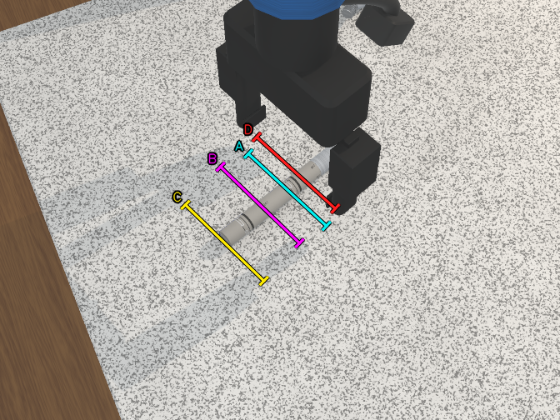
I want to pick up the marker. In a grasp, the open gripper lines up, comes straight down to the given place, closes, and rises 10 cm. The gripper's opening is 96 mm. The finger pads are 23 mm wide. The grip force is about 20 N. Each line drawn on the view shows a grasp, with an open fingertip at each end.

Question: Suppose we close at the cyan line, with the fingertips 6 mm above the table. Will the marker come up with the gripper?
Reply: Yes.
